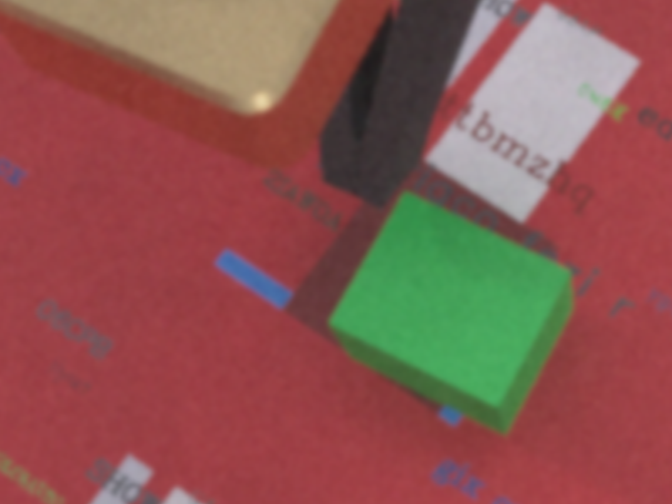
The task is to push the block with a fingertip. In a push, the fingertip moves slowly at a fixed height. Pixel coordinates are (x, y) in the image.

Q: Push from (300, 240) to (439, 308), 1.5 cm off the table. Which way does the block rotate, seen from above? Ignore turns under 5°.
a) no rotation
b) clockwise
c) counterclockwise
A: a
